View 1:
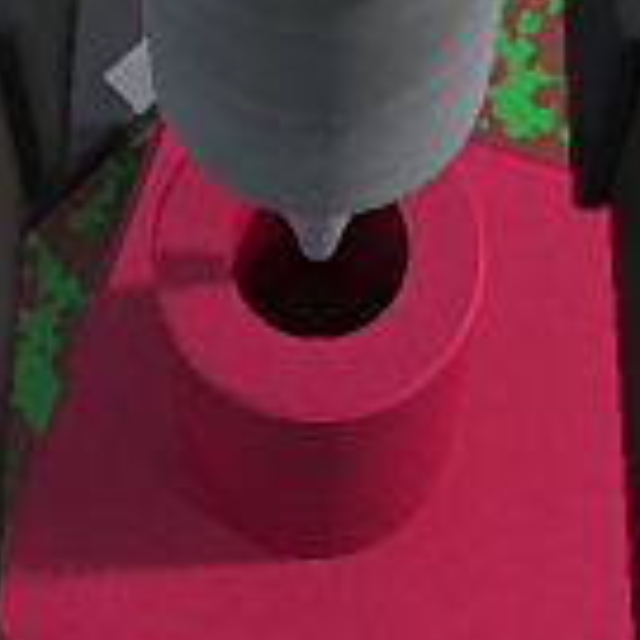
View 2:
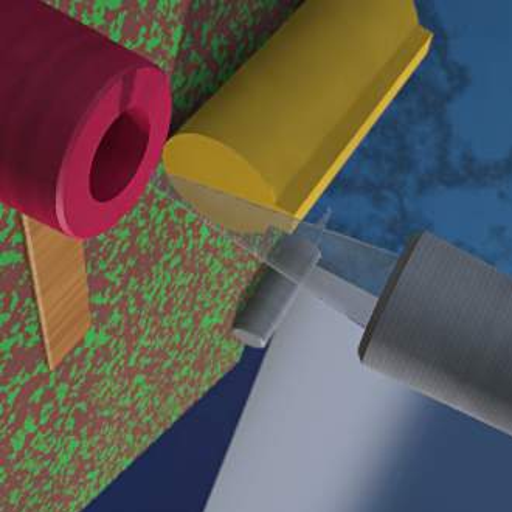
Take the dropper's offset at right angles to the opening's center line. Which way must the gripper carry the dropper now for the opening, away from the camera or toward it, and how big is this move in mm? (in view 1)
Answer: Away from the camera, 1.0 mm.

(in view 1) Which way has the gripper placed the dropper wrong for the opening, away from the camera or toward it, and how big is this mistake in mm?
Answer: Toward the camera, 1.0 mm.

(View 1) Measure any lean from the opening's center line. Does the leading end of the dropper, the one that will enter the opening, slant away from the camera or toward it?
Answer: toward

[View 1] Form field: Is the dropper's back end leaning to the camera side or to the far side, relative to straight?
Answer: The back end leans 2° to the far side.

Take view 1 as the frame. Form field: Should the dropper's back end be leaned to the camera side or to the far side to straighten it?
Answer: The back end should be leaned 2° to the camera side.
